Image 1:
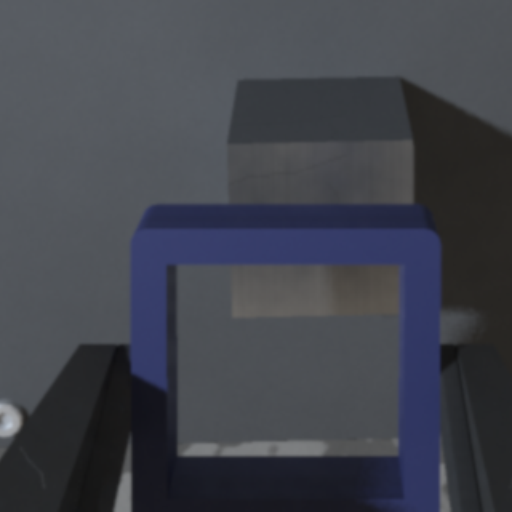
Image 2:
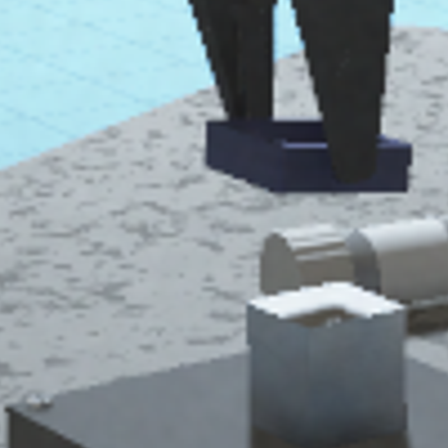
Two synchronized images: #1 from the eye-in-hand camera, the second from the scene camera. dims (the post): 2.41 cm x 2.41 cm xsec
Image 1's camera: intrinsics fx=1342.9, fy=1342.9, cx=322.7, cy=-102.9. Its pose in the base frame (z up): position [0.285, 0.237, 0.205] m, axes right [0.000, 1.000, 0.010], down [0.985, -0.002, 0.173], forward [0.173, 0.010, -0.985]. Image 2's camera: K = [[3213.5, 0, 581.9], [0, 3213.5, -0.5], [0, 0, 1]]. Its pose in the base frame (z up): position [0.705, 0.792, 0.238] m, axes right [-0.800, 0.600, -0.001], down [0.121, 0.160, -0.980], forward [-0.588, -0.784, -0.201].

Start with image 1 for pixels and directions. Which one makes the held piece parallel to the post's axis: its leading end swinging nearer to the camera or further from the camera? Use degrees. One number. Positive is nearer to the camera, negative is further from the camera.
8
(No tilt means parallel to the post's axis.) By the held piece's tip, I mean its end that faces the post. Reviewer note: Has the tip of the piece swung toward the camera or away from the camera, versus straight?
The tip has swung 8° away from the camera.
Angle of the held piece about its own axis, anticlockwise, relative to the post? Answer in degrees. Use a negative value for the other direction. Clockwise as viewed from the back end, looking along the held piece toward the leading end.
-1
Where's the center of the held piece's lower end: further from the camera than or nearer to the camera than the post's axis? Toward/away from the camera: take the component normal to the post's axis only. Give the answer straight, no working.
further
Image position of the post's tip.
(321, 229)
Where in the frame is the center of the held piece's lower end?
(288, 346)
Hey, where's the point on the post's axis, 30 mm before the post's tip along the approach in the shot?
(324, 344)
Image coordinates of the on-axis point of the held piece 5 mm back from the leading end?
(286, 363)
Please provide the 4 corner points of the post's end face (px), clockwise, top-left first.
(226, 144), (413, 140), (414, 313), (232, 317)
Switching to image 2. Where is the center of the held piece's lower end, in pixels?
(305, 179)
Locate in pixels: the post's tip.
(325, 304)
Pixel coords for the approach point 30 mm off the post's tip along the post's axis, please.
(323, 166)
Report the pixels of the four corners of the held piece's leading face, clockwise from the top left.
(200, 165), (328, 163), (411, 192), (280, 196)
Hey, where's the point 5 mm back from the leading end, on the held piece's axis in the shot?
(307, 155)
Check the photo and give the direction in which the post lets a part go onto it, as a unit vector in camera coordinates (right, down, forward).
[0.00, 0.98, 0.20]
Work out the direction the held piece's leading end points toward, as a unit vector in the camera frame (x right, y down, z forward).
[-0.10, 0.99, 0.11]
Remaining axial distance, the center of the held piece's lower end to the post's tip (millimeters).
26.7 mm
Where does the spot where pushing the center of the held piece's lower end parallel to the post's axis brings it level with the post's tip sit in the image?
(307, 301)
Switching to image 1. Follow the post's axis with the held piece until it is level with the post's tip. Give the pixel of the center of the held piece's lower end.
(291, 244)
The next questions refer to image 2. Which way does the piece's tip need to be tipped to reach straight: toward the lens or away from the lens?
Away from the lens, by 5°.
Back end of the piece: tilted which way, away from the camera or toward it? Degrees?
Away from the camera, 5°
